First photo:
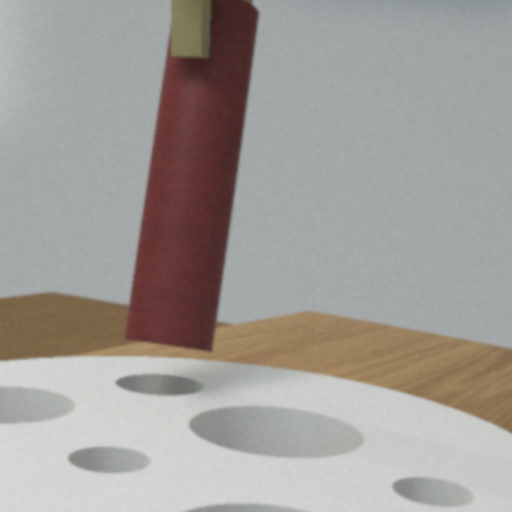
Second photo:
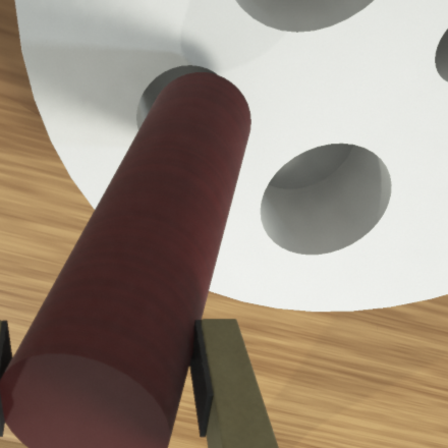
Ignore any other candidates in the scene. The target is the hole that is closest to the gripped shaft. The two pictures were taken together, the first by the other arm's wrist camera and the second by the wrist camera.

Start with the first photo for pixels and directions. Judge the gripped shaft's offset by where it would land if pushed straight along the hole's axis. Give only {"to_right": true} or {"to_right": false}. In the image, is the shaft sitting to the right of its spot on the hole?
{"to_right": true}
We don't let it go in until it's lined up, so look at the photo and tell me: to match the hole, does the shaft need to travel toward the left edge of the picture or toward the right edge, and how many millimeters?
Toward the left edge, 2 mm
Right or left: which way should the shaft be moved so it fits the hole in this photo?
left
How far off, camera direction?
4 mm too close to the camera.
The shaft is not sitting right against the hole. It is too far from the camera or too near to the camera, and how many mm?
Too near to the camera, by 4 mm.
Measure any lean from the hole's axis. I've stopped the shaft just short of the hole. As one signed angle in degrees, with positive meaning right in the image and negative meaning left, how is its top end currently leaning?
5.1°
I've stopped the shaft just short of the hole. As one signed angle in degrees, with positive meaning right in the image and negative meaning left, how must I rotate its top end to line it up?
-5.1°
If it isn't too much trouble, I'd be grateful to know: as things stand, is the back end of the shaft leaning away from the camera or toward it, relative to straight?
Away
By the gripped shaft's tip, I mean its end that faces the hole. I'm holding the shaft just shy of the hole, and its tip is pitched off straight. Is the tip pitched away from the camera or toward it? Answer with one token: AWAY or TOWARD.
TOWARD
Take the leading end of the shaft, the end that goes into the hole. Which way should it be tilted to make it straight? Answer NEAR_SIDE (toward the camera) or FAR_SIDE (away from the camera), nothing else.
FAR_SIDE
